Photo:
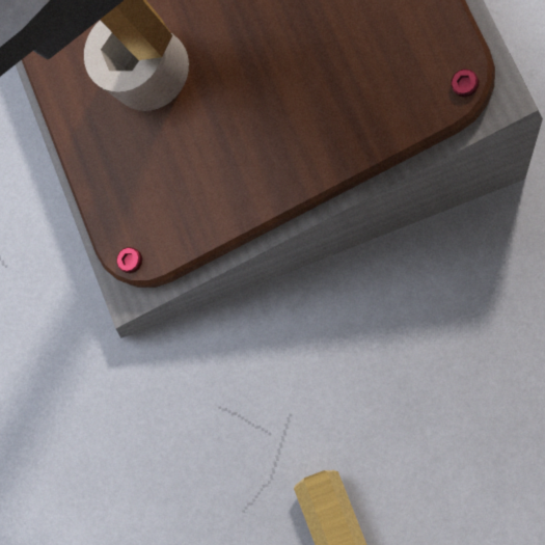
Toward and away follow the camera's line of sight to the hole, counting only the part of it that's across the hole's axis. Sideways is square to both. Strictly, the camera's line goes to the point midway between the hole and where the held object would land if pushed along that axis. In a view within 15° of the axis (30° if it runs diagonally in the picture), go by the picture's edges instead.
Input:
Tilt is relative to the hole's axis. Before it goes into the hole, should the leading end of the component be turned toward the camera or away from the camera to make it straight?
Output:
toward
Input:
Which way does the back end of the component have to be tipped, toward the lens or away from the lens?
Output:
Away from the lens
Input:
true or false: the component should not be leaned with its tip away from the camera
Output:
true
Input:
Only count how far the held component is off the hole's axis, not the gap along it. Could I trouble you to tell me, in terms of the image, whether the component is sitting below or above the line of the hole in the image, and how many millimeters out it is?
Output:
Above, 3.9 mm
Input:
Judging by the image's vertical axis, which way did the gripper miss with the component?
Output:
Up
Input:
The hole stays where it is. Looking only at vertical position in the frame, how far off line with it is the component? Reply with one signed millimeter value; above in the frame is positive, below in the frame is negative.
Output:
+3.9 mm
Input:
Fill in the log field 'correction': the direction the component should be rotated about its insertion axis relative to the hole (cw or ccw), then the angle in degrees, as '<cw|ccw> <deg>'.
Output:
cw 10
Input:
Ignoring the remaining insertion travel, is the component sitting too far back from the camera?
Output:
No.
